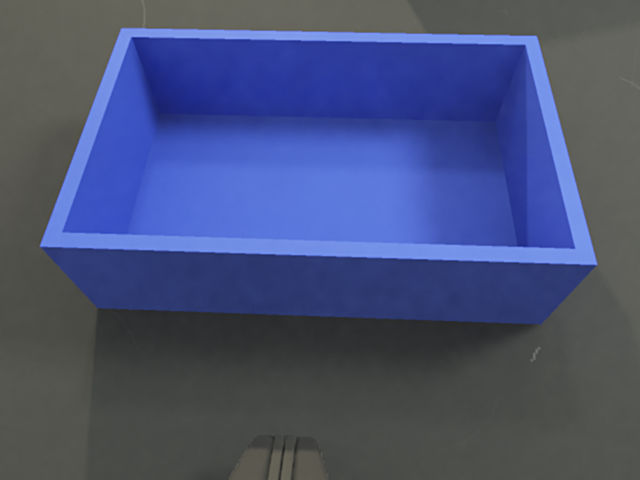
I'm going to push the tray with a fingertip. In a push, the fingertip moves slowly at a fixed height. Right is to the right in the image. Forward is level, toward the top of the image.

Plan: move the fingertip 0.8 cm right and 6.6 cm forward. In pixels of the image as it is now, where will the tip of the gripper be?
(320, 206)

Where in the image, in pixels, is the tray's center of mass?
(321, 179)

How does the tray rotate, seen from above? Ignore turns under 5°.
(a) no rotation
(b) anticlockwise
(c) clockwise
a
